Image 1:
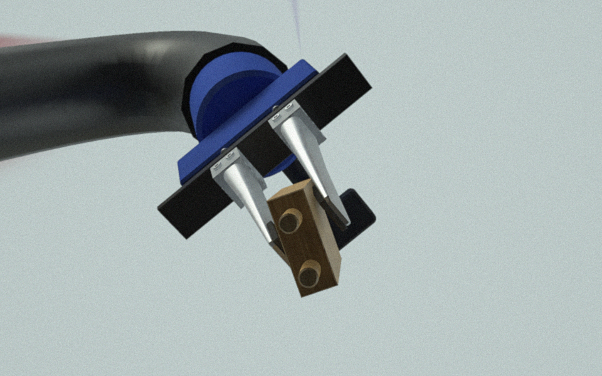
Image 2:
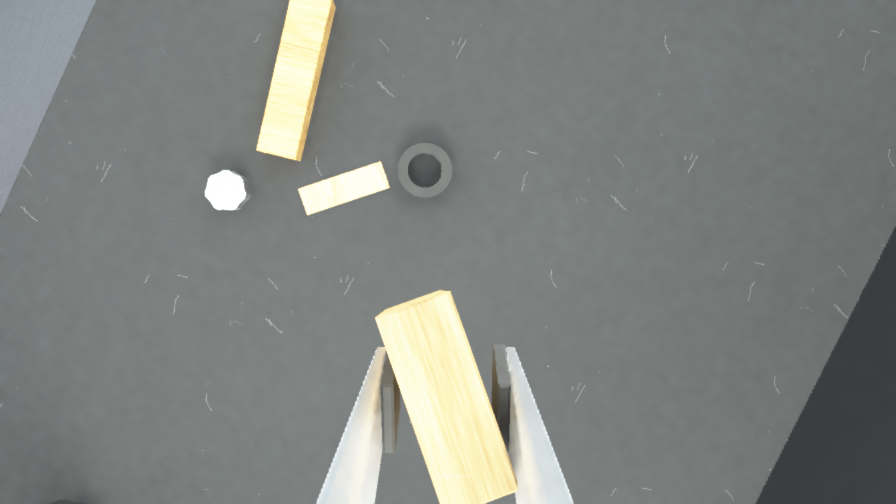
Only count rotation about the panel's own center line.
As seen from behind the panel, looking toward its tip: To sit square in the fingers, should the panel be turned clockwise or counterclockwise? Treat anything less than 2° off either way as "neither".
clockwise
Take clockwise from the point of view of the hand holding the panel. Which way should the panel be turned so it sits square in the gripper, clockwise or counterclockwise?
clockwise
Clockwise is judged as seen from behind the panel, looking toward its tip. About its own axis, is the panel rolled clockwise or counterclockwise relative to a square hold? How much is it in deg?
counterclockwise, 19.5°
